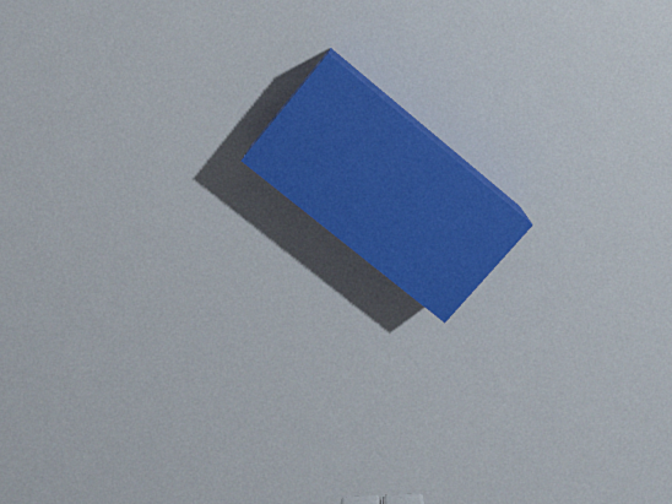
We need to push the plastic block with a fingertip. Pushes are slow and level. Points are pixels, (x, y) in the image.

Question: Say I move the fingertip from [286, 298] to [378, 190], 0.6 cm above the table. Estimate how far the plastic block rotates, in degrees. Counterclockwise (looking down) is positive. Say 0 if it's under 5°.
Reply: 0
